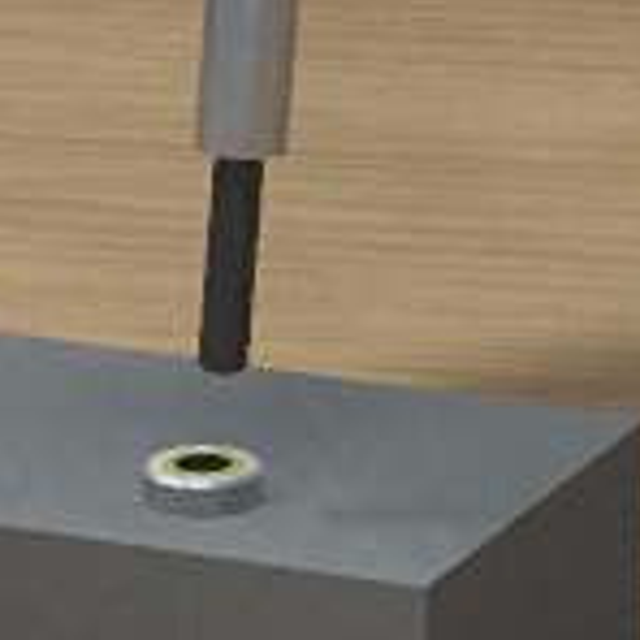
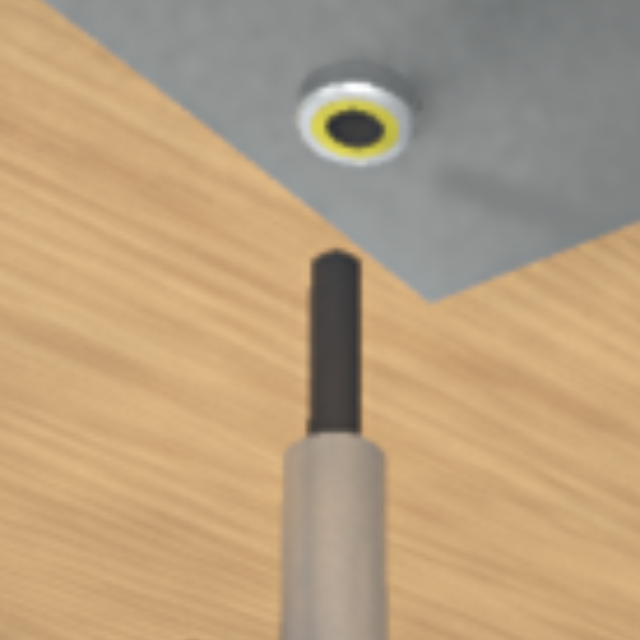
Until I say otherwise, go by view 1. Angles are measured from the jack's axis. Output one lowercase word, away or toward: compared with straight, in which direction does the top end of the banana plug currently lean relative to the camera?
away

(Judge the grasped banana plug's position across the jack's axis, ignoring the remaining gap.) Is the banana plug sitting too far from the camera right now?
No

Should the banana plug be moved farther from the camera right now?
Yes

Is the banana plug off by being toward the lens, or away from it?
Toward the lens, 4.8 mm.

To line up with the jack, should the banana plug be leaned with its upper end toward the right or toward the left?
Its upper end should be leaned toward the left.

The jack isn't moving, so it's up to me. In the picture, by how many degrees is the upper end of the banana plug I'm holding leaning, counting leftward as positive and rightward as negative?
-5°

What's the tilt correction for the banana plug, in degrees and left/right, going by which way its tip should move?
5° right

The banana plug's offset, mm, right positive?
1.5 mm

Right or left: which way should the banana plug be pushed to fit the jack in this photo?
It should be pushed to the left.

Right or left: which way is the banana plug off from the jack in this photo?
It's off to the right.
